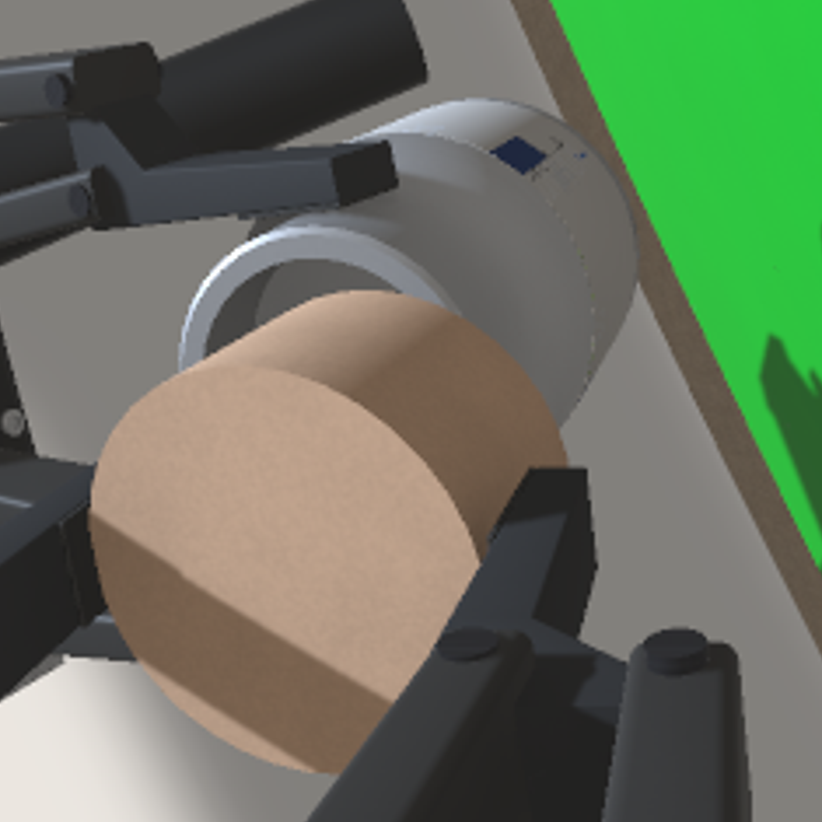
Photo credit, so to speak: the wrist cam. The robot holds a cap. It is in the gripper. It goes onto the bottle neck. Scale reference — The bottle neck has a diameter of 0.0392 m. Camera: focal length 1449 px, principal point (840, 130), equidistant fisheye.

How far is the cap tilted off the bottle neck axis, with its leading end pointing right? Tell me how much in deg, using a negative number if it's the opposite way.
5

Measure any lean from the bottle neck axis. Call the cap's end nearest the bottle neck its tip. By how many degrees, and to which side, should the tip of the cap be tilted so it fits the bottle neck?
5° to the left

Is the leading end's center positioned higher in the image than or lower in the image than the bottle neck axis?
Lower

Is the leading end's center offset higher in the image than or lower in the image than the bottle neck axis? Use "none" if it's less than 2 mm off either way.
Lower

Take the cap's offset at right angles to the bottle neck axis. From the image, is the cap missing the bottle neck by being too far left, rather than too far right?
No

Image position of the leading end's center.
(390, 474)

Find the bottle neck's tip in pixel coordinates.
(326, 393)

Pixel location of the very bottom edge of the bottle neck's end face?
(341, 542)

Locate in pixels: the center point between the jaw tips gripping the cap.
(332, 518)

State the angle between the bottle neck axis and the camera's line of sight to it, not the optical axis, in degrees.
28 degrees

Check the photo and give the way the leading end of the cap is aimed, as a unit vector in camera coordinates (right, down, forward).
[0.09, -0.13, 0.99]

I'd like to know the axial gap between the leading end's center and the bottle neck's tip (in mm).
1.9 mm

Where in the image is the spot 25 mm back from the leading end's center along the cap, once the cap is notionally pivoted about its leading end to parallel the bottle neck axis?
(316, 563)

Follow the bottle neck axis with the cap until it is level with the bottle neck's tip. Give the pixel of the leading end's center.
(395, 468)
